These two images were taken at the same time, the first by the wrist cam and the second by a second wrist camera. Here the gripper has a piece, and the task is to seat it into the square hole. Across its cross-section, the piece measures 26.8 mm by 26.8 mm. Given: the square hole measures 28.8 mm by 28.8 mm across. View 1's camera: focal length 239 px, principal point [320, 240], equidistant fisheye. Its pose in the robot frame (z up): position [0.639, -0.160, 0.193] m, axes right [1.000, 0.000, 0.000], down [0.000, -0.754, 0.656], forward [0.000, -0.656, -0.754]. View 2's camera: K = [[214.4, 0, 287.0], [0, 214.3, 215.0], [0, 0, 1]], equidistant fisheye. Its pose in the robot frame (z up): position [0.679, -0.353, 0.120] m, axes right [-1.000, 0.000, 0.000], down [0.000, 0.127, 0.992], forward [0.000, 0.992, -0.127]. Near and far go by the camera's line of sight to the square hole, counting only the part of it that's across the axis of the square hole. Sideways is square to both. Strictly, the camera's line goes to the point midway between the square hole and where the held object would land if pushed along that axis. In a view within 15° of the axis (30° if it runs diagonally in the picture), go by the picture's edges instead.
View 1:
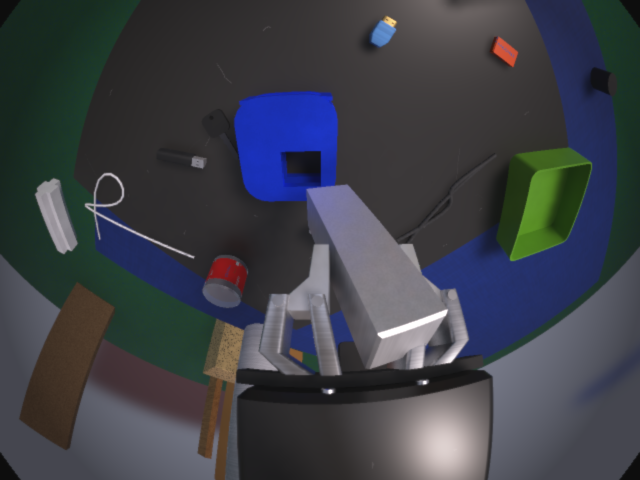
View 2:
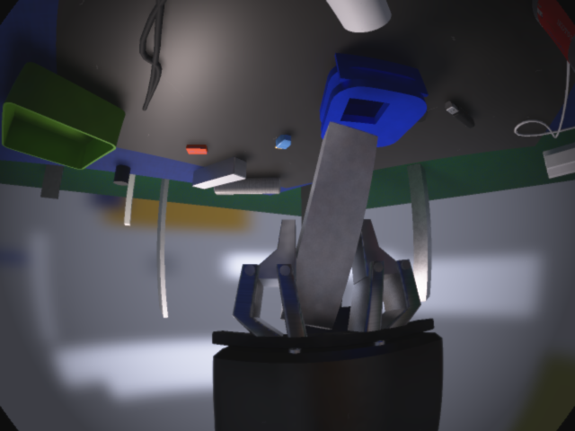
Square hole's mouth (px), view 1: [301, 169]
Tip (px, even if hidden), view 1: [326, 204]
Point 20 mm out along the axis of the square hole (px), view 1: [299, 181]
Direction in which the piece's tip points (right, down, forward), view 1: [-0.25, -0.58, 0.78]
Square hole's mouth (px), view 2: [364, 112]
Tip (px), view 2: [348, 136]
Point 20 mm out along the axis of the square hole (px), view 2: [368, 136]
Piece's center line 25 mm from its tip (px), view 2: [340, 176]
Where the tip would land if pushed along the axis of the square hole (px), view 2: [343, 99]
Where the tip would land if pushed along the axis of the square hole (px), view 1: [325, 184]
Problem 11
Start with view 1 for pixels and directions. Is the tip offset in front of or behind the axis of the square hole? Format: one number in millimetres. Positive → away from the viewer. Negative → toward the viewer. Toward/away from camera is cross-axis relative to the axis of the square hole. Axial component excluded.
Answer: +11.5
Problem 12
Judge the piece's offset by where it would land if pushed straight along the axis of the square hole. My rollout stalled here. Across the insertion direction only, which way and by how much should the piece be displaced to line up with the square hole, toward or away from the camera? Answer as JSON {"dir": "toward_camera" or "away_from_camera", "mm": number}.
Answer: {"dir": "toward_camera", "mm": 11.5}
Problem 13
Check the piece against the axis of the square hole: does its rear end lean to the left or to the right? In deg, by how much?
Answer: 14° right
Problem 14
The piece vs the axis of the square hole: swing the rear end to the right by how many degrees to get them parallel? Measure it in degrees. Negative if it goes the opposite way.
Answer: -14
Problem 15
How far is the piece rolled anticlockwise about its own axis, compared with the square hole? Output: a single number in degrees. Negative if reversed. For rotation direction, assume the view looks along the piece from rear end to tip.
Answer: 0
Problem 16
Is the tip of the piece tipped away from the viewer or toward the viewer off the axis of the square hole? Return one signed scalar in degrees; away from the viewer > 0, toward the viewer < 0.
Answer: +5
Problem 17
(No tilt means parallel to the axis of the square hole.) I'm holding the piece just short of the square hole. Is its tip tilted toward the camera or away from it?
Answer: Away from the camera.
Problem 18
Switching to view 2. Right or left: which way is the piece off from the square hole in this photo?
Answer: It's off to the left.
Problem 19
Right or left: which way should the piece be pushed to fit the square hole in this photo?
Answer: It should be pushed to the right.
